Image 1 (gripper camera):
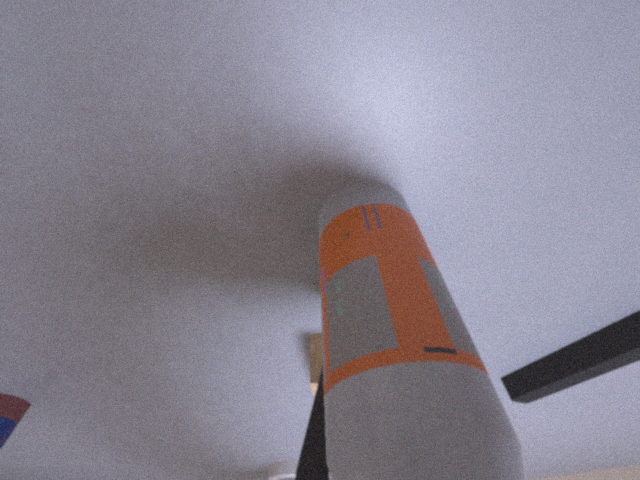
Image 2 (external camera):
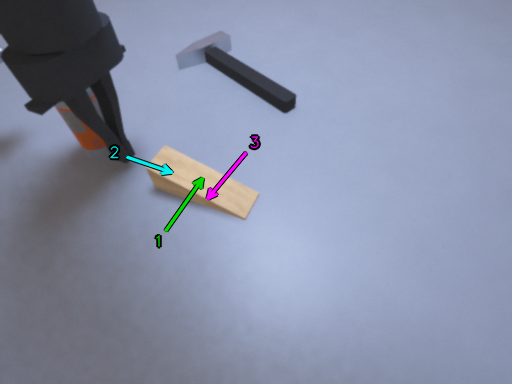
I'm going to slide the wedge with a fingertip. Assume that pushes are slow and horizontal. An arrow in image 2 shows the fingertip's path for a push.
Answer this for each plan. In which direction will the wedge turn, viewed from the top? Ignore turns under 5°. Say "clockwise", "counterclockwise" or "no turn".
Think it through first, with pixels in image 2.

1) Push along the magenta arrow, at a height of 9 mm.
Center of mass: [192, 180]
Path: [245, 153] to [208, 197]
Looking along the push, its line passes 26 mm left of the center of mass.
Pushing on the left turns it clockwise.
Answer: clockwise
